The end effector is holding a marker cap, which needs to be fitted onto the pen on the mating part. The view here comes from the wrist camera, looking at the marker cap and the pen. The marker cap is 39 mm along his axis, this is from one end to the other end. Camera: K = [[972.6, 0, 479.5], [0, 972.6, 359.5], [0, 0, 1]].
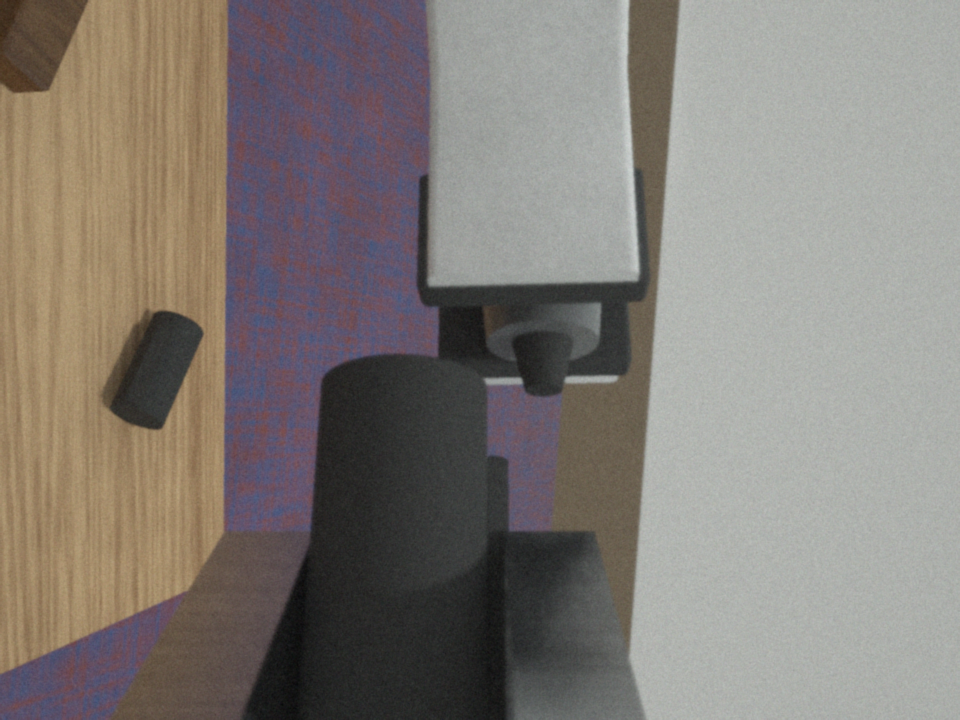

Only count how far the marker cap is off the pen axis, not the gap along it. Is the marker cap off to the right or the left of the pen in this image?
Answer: The left
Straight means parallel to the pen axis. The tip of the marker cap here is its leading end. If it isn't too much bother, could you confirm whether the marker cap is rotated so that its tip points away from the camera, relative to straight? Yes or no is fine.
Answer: Yes
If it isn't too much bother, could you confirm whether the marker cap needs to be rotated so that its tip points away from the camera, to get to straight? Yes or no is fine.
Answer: No
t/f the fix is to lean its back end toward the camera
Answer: false
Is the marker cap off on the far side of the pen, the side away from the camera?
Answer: No
